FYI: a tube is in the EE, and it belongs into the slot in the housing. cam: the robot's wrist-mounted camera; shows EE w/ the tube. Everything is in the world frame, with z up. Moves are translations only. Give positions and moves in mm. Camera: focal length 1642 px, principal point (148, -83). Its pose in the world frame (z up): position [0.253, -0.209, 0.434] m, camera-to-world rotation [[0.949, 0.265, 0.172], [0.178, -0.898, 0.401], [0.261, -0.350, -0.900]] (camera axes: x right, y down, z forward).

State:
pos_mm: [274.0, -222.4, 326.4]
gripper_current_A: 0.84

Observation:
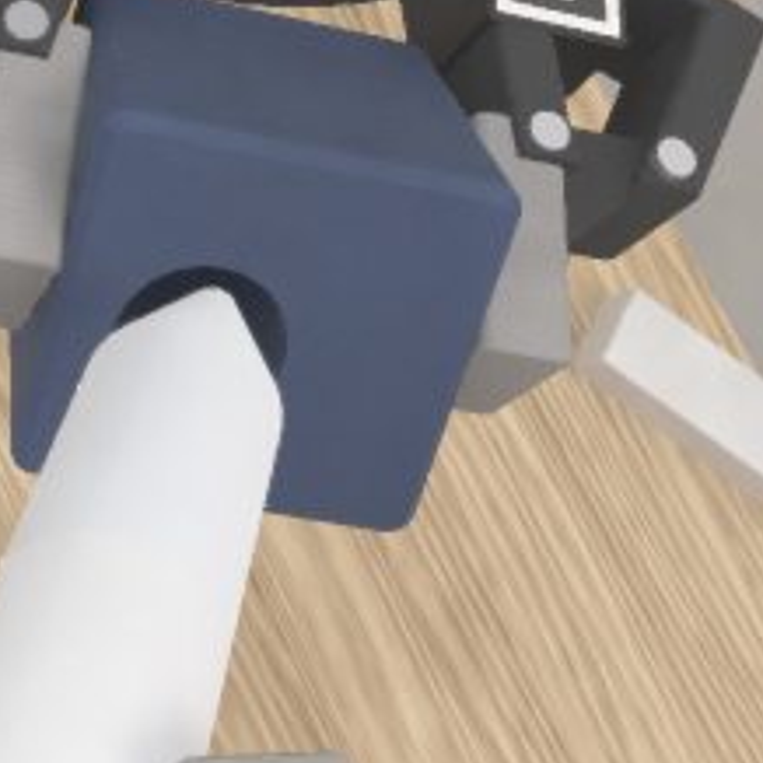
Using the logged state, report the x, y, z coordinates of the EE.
[274.0, -222.4, 326.4]
